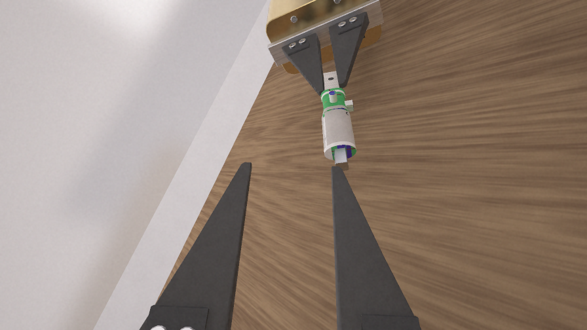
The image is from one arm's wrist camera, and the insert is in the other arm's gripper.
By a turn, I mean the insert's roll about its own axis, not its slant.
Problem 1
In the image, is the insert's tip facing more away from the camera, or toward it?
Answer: toward

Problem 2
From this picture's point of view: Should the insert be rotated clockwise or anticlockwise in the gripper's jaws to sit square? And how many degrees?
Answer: 11.9 degrees anticlockwise
